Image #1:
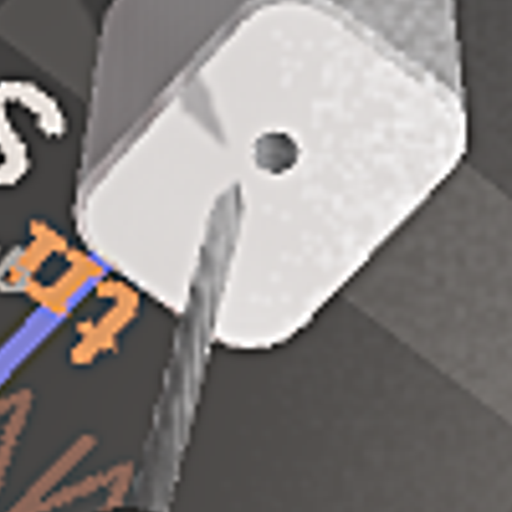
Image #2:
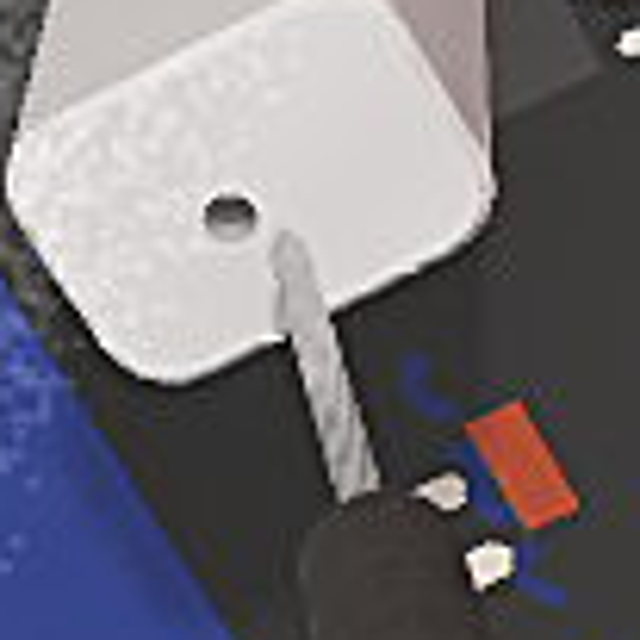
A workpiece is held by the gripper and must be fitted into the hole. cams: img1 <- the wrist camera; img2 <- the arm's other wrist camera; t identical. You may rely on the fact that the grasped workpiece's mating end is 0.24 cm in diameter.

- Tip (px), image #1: (235, 180)
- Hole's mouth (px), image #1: (275, 152)
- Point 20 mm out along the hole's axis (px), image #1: (272, 290)
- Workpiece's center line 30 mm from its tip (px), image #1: (166, 440)
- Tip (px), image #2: (280, 228)
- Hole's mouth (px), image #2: (230, 219)
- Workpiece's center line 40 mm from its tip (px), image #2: (376, 548)
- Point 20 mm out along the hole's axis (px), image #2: (213, 380)
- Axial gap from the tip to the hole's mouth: 1.8 mm
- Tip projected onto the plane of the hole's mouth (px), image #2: (281, 215)
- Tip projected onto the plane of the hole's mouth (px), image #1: (236, 169)
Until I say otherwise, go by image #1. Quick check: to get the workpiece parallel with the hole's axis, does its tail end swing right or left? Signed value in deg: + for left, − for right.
-7
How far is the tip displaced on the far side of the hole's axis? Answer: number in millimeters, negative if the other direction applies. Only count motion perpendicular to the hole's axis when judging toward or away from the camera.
1.5
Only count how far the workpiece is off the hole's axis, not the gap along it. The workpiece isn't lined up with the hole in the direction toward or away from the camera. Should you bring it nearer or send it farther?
Nearer
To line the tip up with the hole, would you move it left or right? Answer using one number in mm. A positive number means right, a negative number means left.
2.8
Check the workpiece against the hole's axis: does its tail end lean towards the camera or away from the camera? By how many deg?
Away, 6°
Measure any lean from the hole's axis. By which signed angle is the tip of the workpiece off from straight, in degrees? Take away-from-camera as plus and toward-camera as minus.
-6°
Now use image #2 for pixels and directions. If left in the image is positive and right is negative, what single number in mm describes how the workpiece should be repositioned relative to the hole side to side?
+3.1 mm
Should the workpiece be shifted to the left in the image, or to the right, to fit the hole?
It should be shifted to the left.
